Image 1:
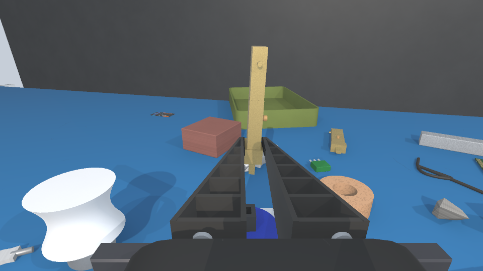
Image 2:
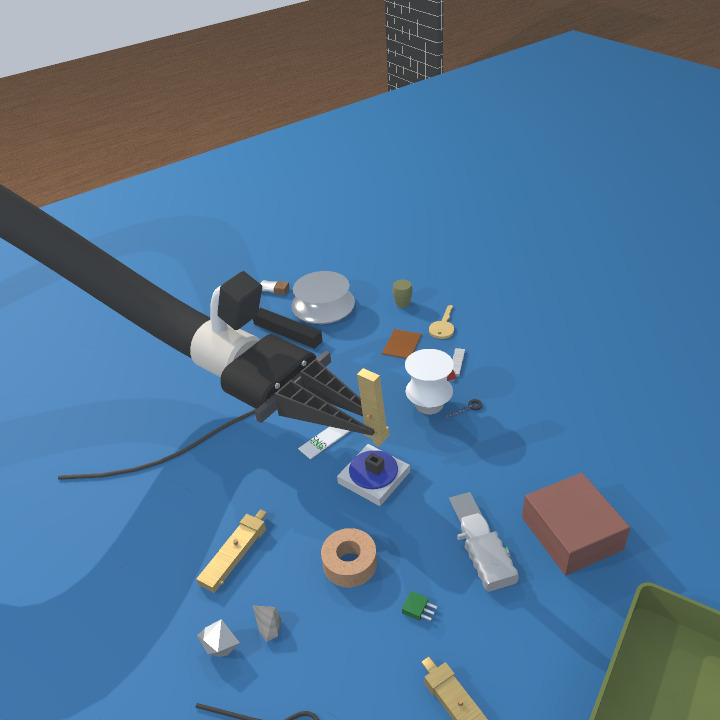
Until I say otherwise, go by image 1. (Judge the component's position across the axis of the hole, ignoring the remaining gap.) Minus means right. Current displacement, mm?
-2.1 mm
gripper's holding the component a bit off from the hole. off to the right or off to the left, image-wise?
to the right
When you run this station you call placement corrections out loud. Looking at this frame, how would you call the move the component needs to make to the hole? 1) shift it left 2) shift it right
1
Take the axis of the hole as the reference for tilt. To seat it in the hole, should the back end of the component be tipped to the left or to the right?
left
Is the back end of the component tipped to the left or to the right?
right
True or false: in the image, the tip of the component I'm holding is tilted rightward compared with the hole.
False
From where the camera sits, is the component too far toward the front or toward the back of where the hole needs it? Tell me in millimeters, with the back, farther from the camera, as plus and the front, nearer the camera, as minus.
+7.1 mm
